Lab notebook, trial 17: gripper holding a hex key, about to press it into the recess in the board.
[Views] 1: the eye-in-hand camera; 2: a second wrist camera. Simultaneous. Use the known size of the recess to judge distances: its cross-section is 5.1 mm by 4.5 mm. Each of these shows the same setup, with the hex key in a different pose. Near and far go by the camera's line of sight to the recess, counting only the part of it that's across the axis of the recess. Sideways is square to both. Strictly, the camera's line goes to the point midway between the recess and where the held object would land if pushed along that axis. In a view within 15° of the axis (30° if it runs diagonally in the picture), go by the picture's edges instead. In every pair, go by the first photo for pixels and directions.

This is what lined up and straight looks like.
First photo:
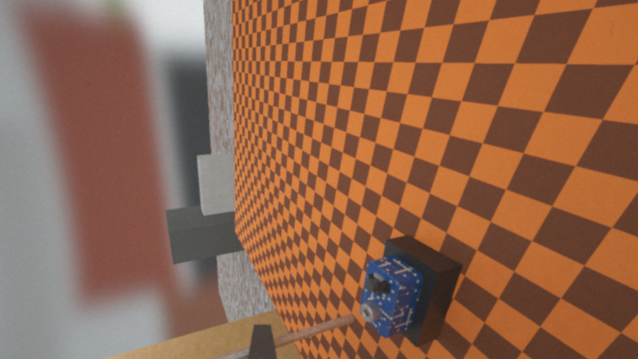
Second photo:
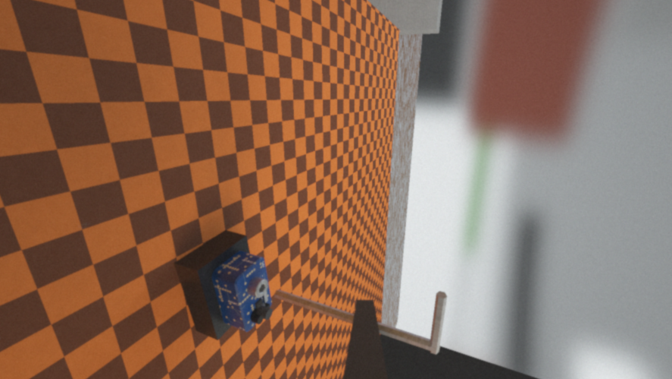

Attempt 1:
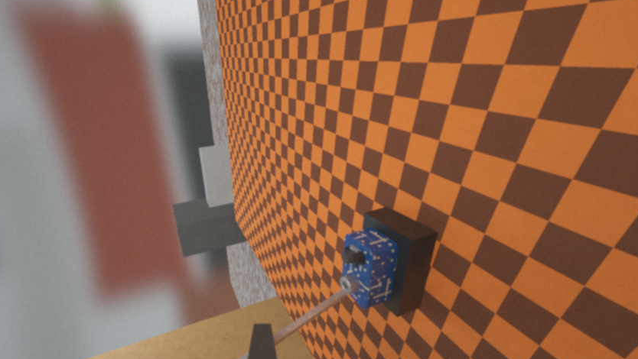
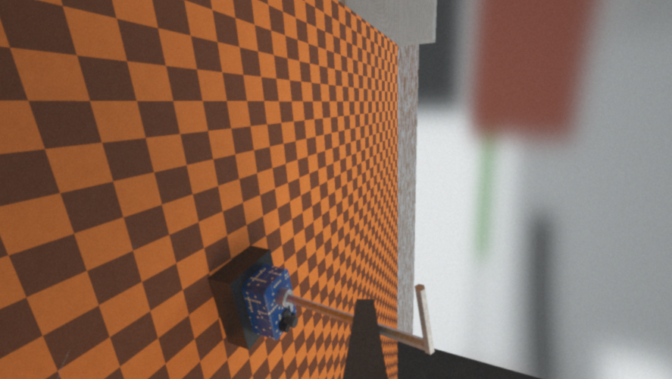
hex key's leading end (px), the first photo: [344, 292]
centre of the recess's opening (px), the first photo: [344, 285]
